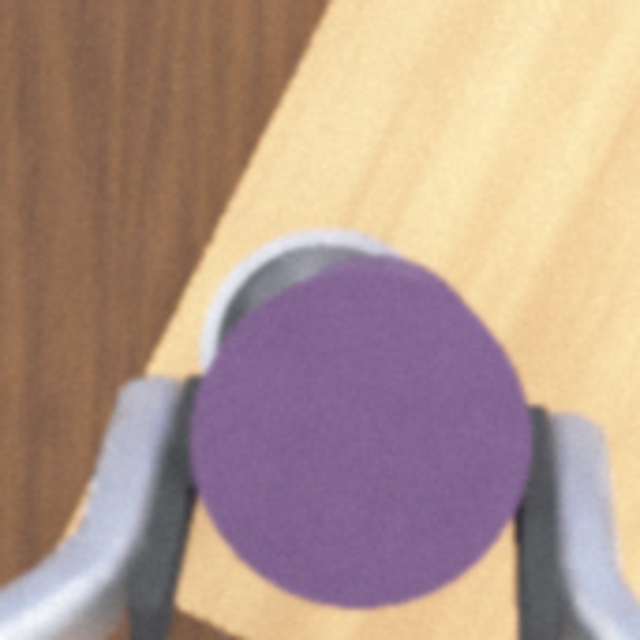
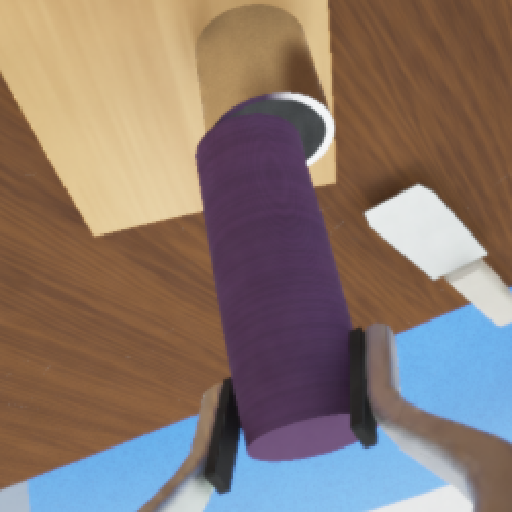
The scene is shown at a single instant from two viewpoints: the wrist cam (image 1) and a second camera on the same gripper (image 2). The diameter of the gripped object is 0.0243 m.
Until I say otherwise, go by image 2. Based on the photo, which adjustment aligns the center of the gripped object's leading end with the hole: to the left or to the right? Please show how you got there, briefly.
Tip at (248, 151), hole at (271, 139)
Gap along the axis ≈ 0.3 mm
Pushed straight in, it lands at (248, 150)
Its miss has a component of 24.7 px to the left
Scale that way ≈ 4.46 px/mm
Offset = 24.7 / 4.46 = 5.5 mm
Answer: right
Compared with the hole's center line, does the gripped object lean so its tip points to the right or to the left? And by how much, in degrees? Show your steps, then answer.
Tip at (248, 151)
50 mm back along its center line: (292, 350)
If it were straight, that would be at (290, 351)
The difference has a component of 2.7 px to the right
At about 5.34 px/mm, that's 2.7 / 5.34 = 0.5 mm
Its back end leans asin(0.5 / 50) = 1° that way, so its tip points to the left
Answer: left, 1 deg
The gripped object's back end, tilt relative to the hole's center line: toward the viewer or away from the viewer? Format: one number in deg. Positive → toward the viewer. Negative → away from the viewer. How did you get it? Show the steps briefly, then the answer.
If it were straight, the gripped object would be seen about 49° from end-on
It's seen about 49° from end-on
Its back end leans 49 - 49 = 0°
Answer: 0
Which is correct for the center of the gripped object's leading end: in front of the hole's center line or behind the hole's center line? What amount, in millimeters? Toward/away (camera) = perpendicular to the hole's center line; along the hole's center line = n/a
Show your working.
Tip at (248, 151), hole at (271, 139)
Gap along the axis ≈ 0.3 mm
Pushed straight in, it lands at (248, 150)
Its miss has a component of 5.6 px away from the viewer
Scale that way ≈ 2.91 px/mm
Offset = 5.6 / 2.91 = 1.9 mm
Answer: behind, 1.9 mm
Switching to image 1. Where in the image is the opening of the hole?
(325, 353)
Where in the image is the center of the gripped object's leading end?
(376, 359)
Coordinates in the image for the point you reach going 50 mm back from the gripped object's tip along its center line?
(367, 411)
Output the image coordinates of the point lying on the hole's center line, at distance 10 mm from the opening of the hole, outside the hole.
(322, 361)
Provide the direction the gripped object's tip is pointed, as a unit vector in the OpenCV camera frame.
[-0.05, -0.04, 1.00]
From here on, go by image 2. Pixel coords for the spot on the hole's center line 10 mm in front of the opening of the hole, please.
(278, 173)
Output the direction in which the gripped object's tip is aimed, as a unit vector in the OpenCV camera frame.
[-0.24, -0.87, 0.44]
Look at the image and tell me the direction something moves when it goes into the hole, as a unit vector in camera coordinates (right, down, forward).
[-0.23, -0.87, 0.44]
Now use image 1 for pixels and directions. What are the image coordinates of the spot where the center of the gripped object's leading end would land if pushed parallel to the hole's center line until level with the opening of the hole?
(376, 359)
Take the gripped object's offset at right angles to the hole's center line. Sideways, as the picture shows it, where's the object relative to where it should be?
Too far right
